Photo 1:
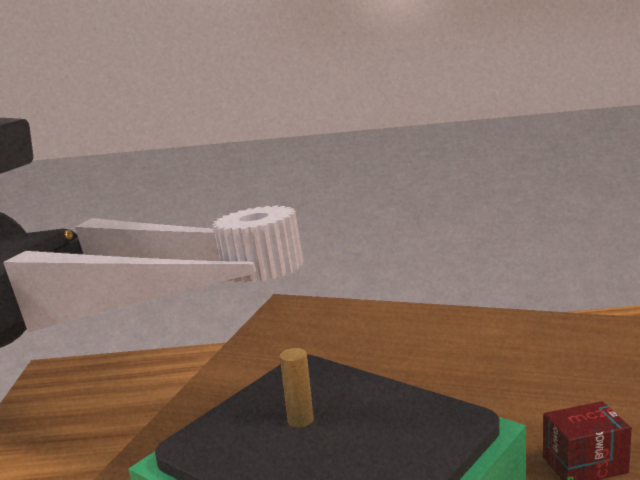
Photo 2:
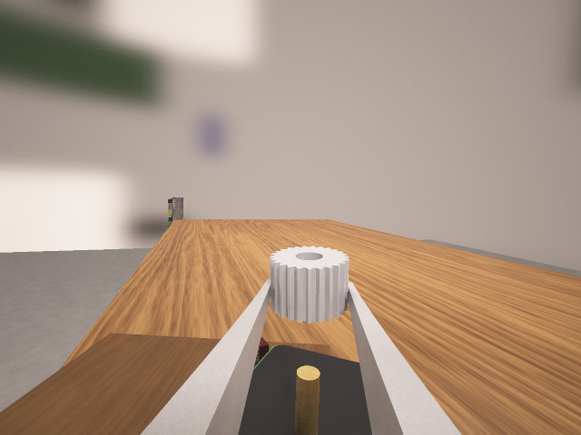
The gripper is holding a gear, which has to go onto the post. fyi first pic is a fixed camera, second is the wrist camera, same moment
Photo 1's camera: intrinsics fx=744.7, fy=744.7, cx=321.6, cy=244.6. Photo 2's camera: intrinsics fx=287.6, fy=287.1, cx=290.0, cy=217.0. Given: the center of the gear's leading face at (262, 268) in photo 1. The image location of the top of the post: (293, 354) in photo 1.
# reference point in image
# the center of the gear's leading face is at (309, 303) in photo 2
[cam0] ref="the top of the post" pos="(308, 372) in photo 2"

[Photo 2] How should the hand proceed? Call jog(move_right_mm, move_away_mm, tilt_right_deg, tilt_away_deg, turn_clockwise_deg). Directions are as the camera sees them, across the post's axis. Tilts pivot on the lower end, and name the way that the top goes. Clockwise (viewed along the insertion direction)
jog(0.8, 10.0, 2, 4, 0)
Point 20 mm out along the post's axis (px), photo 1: (288, 313)
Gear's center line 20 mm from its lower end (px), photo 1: (254, 223)
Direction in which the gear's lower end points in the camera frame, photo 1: [0.15, 0.95, 0.28]
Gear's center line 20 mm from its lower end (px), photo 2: (309, 261)
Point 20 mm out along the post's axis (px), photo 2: (309, 334)
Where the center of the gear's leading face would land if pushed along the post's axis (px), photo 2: (306, 385)
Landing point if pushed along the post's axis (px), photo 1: (273, 351)

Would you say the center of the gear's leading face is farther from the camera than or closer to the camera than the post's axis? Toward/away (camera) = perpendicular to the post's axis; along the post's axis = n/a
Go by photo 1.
Farther

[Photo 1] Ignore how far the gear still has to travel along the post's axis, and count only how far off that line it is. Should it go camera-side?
Yes.

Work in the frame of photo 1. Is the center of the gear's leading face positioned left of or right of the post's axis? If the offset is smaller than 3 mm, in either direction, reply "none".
Left

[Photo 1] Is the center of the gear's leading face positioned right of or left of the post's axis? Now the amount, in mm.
Left, 8.6 mm
